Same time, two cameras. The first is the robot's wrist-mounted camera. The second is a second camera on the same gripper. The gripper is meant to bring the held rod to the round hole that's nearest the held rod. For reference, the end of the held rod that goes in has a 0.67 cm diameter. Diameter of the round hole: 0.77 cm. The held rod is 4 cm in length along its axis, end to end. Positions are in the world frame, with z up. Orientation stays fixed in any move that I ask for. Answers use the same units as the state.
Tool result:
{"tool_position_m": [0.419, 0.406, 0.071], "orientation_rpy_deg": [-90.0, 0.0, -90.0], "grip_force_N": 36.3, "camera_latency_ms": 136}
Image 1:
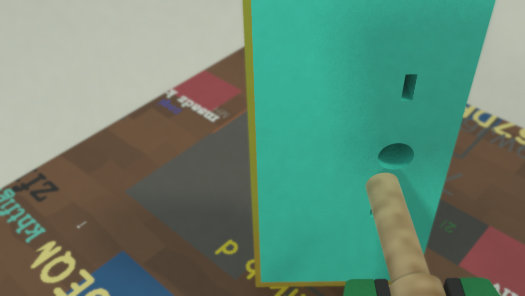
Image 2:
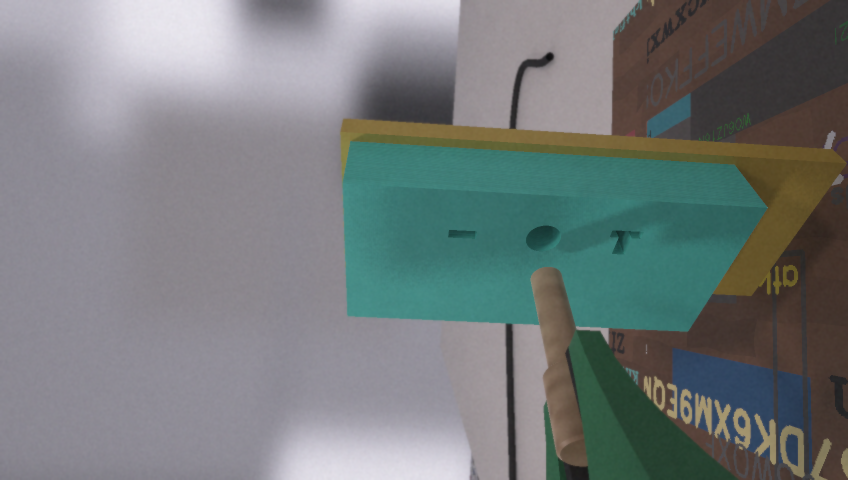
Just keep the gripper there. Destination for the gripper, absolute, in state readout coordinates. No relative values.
[0.419, 0.406, 0.071]
